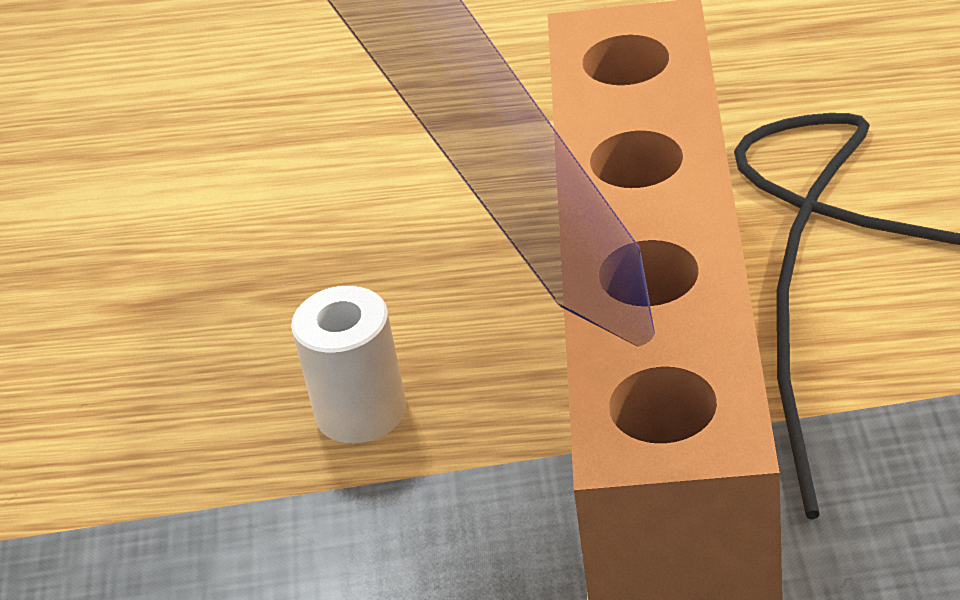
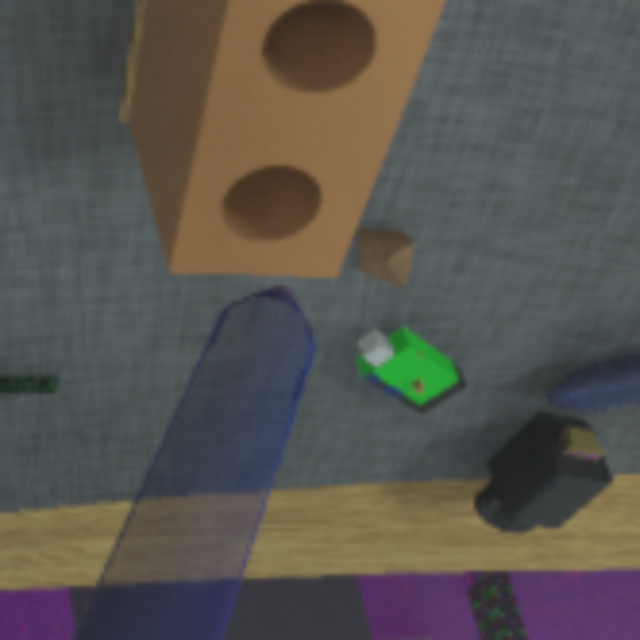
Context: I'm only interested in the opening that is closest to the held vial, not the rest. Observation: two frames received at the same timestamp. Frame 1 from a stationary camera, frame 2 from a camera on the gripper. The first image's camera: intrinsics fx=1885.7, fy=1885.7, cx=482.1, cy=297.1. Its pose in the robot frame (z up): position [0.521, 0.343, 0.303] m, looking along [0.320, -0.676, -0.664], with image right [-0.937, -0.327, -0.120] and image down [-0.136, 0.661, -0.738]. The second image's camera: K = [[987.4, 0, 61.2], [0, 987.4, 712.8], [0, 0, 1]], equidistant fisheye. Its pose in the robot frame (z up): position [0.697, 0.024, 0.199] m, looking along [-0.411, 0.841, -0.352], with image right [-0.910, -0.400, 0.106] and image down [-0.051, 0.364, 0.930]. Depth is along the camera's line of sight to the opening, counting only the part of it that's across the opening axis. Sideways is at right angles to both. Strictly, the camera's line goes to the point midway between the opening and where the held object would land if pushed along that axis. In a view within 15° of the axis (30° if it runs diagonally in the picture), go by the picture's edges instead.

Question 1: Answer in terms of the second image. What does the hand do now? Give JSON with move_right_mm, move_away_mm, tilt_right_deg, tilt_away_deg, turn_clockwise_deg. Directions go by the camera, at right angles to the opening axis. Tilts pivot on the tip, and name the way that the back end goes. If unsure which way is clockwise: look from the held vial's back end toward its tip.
{"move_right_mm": 3.9, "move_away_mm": -2.5, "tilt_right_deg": 19, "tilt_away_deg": 22, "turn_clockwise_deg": 0}
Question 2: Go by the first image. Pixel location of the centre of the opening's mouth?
[662, 404]
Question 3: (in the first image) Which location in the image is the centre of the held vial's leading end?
[644, 337]
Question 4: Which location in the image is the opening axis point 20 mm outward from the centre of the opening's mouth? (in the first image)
[656, 324]
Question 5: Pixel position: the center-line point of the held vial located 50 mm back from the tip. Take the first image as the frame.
[483, 120]
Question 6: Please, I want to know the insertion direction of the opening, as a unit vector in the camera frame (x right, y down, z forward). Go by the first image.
[0.12, 0.74, 0.66]
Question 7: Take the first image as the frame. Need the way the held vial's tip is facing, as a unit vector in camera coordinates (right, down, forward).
[0.56, 0.71, 0.43]
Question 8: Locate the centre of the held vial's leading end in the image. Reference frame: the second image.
[281, 294]
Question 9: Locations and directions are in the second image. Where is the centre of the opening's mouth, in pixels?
[272, 204]
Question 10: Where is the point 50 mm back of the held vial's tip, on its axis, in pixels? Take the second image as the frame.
[215, 468]
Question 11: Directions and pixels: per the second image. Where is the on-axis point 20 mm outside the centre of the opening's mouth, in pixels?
[298, 276]
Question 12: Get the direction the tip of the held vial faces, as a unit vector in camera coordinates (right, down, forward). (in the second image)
[0.35, -0.79, 0.51]
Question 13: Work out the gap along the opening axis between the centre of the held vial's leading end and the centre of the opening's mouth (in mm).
20.9 mm
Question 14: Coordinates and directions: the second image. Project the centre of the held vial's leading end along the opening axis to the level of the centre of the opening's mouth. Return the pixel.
[255, 219]
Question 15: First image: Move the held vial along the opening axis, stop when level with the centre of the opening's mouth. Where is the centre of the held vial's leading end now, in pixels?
[651, 421]
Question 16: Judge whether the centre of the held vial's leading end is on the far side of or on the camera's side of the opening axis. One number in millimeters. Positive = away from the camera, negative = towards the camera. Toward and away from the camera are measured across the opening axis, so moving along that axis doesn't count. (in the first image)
-4.1
